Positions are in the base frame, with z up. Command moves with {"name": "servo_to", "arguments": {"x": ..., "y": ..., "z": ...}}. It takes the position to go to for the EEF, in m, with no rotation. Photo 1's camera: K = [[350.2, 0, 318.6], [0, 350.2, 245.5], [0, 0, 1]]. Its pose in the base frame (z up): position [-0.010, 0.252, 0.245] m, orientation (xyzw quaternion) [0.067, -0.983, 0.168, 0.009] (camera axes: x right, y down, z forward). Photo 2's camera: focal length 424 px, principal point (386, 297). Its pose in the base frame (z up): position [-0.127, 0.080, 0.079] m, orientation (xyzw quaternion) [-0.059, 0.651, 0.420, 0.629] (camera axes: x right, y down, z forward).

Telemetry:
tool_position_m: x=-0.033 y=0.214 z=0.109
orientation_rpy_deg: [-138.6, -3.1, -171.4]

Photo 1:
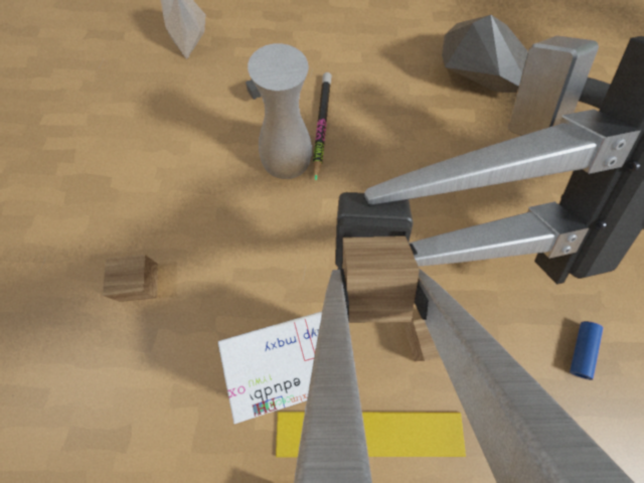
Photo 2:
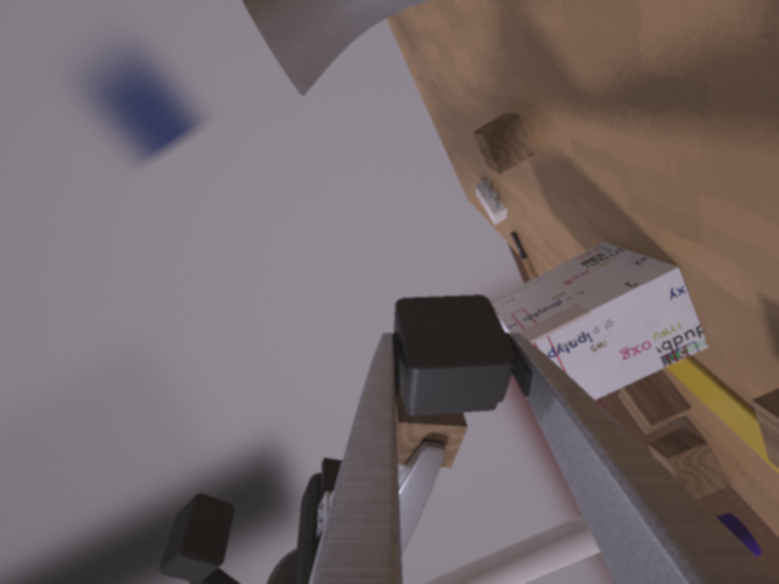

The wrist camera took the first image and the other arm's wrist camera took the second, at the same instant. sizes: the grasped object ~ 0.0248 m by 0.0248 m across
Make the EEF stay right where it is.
{"name": "servo_to", "arguments": {"x": -0.033, "y": 0.214, "z": 0.109}}
